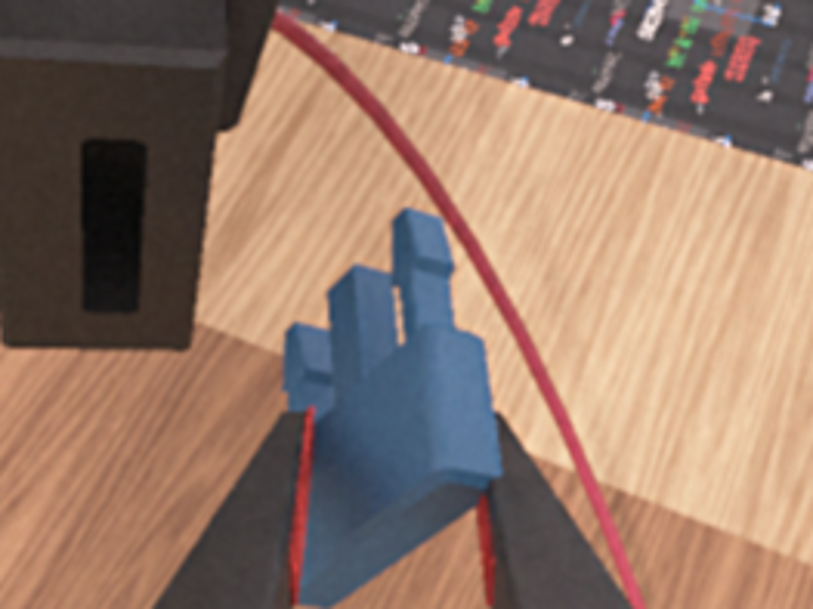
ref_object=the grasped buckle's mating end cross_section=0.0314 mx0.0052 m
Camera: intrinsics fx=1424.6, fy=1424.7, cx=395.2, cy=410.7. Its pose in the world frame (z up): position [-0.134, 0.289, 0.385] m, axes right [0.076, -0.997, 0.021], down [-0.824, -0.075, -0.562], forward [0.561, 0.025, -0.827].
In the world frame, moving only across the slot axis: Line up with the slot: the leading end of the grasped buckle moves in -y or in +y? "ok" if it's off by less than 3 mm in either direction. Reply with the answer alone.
+y
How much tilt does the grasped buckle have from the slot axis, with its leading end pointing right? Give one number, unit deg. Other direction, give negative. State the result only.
1
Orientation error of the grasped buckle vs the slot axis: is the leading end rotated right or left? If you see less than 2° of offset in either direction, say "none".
none
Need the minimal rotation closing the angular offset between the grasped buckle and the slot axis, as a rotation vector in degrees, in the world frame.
[0, -1, 0]
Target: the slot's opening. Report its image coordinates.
(112, 234)
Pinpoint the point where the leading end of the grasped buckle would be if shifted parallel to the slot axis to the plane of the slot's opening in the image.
(357, 260)
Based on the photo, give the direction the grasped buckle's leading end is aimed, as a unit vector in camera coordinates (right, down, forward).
[-0.08, -0.88, 0.47]
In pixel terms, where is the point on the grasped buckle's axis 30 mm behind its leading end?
(379, 517)
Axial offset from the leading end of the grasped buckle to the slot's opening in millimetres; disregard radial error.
2.6 mm
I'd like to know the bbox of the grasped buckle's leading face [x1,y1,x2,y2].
[282, 206, 444, 342]
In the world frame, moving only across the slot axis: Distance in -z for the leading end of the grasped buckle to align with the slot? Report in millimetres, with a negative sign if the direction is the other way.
-7.8
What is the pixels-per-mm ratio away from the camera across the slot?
5.4
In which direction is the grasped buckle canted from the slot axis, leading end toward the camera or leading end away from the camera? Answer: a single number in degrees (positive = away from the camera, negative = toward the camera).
1
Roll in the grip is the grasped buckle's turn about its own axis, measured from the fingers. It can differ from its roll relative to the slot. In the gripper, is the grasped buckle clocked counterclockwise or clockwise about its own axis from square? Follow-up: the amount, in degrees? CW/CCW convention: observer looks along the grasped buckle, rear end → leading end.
Clockwise, 31°
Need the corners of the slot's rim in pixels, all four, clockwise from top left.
(80, 137), (148, 140), (138, 314), (81, 313)
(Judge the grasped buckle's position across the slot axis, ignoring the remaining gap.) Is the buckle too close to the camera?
No.
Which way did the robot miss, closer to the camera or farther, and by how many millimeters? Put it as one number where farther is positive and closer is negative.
+6.8 mm
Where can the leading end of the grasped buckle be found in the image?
(359, 279)
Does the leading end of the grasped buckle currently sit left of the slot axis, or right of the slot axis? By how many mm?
Right, 27.2 mm
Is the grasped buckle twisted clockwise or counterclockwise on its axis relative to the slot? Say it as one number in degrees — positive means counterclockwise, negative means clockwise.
-21
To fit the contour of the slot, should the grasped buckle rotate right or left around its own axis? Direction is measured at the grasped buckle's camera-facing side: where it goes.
Left
